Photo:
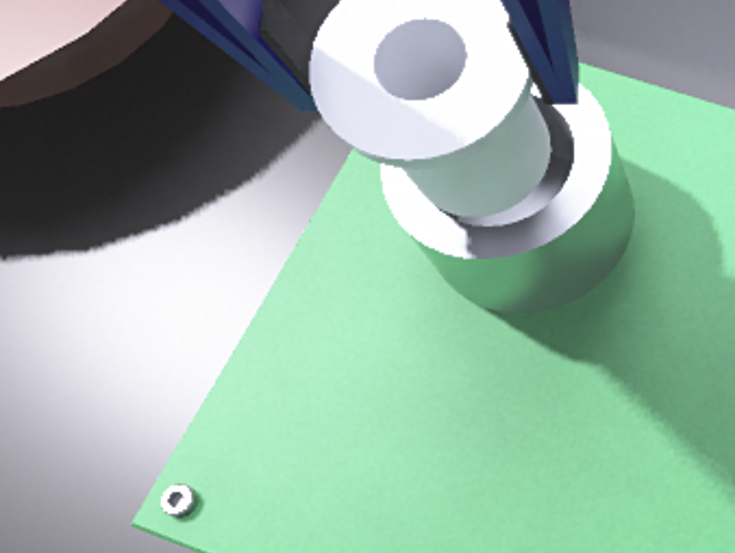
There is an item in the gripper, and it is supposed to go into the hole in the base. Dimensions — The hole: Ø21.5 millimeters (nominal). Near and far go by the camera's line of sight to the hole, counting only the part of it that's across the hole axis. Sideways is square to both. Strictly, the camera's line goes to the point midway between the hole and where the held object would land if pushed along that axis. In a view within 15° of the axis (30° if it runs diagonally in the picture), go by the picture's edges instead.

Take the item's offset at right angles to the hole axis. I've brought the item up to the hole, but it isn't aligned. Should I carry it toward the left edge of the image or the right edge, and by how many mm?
The right edge, 2 mm
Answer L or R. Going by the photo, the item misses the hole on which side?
L
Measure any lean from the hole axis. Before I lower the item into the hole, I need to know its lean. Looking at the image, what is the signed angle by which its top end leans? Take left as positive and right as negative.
2°
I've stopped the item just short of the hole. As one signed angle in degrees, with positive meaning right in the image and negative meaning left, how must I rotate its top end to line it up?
2°
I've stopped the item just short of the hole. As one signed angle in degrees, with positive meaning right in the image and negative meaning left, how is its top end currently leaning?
-2°
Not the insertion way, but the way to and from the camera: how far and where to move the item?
1 mm farther from the camera
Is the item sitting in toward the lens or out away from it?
in
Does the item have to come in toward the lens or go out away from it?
out
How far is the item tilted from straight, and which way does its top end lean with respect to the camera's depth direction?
4 degrees, top end toward the camera
